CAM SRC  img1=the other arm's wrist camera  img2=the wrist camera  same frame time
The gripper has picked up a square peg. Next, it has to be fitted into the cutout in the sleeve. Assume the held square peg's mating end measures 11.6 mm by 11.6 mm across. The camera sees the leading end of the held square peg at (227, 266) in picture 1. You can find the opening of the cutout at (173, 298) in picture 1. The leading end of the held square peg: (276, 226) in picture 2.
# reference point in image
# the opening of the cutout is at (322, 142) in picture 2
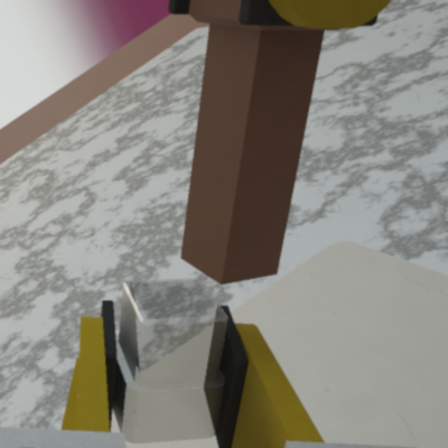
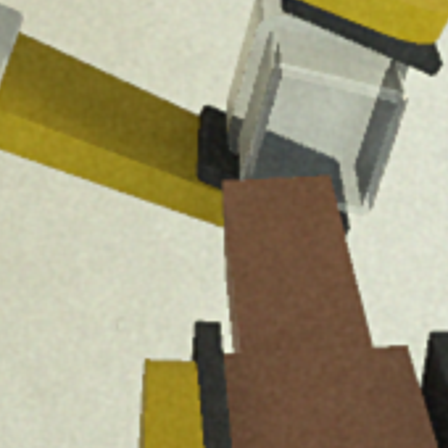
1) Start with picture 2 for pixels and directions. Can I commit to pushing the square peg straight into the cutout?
No. Tilt the square peg's back end 3° left, pivoting on its tip. Turn it 16° clockwise, as seen from its back end. Move the square peg 6 mm right and 6 mm closer to the camera. Then guide it straight in.
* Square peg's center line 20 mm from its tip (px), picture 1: (245, 151)
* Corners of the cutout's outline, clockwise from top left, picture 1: (129, 282), (196, 279), (221, 315), (147, 319)
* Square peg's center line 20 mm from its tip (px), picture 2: (292, 316)
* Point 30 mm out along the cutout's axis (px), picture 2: (339, 261)
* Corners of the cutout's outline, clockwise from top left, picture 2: (281, 75), (397, 102), (361, 207), (250, 181)
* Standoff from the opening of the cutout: 8 mm
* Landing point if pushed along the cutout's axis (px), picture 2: (274, 196)
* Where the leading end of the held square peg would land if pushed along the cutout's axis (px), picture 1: (220, 306)
